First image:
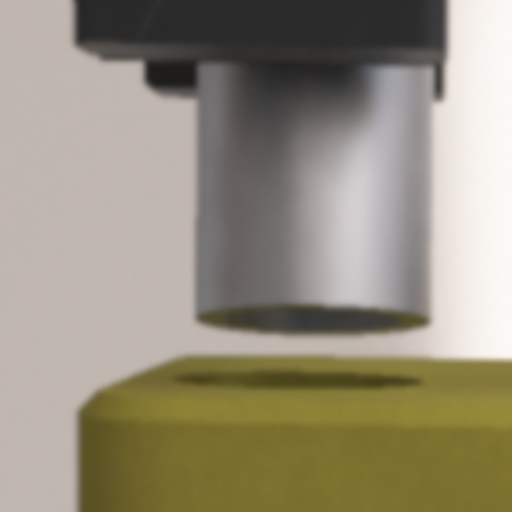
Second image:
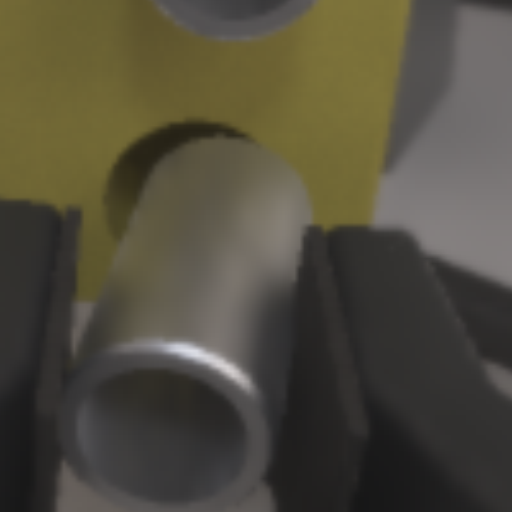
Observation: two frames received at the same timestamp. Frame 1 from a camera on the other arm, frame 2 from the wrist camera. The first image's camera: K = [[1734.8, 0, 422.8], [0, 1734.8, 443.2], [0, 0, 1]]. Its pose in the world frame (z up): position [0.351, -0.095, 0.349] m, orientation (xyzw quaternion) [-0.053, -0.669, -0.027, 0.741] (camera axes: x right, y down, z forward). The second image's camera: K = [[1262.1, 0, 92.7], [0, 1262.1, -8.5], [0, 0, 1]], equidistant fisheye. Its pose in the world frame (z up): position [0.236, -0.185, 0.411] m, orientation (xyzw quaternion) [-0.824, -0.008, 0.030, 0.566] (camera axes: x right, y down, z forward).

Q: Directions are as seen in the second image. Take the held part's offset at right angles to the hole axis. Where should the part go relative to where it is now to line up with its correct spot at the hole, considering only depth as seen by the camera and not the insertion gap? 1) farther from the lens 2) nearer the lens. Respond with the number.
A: 1

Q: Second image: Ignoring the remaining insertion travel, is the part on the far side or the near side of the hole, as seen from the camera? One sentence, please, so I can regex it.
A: It is on the near side.
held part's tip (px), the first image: (313, 321)
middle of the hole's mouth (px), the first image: (297, 379)
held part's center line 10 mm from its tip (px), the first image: (315, 166)
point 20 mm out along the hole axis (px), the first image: (300, 68)
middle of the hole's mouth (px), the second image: (194, 203)
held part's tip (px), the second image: (225, 215)
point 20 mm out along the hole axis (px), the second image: (200, 325)
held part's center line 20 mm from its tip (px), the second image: (190, 341)
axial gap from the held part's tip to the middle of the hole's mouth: 3.9 mm
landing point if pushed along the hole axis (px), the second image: (223, 194)
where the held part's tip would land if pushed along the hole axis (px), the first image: (312, 382)
